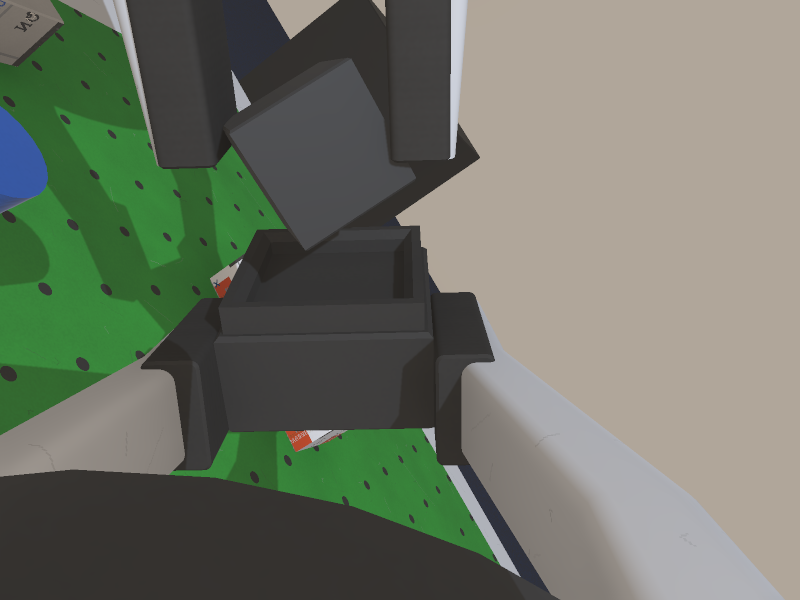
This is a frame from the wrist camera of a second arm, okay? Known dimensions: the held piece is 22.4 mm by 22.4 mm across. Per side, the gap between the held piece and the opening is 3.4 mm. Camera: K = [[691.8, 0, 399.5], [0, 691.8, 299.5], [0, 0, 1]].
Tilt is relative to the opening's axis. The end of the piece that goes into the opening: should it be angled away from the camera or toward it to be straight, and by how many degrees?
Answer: Away from the camera, 3.9°
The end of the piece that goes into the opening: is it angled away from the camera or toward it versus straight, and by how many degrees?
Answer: Toward the camera, 3.9°
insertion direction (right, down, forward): [0.03, 0.88, 0.47]
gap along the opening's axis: 13.7 mm
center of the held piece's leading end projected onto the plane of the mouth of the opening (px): (351, 273)
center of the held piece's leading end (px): (346, 205)
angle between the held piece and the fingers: 26.7 degrees
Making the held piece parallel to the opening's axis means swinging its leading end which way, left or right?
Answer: left
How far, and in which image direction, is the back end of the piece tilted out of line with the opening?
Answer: 26.5° to the left
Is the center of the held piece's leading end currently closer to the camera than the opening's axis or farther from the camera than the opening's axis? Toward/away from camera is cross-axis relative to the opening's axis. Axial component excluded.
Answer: closer
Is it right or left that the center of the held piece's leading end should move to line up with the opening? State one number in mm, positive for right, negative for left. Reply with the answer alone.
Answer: -3.9
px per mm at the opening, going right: 5.1
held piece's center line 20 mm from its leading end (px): (287, 107)
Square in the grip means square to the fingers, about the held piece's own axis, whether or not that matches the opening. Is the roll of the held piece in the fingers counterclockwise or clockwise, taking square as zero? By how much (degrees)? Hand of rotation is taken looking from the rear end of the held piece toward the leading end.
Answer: counterclockwise, 20.7 degrees
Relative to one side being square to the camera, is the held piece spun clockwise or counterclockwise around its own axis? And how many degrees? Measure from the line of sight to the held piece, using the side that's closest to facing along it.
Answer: counterclockwise, 7.0 degrees
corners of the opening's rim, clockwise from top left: (270, 235), (403, 232), (404, 294), (242, 297)
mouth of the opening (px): (330, 261)
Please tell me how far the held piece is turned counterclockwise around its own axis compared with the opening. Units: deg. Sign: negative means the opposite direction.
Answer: 20.9
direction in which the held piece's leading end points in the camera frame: [0.47, 0.78, 0.40]
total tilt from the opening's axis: 26.7 degrees
